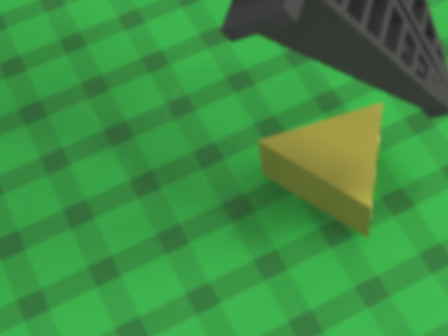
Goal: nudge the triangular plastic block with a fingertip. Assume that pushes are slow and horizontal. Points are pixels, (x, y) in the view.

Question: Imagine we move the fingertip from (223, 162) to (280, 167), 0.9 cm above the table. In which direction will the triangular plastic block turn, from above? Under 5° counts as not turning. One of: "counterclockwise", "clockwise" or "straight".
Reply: straight
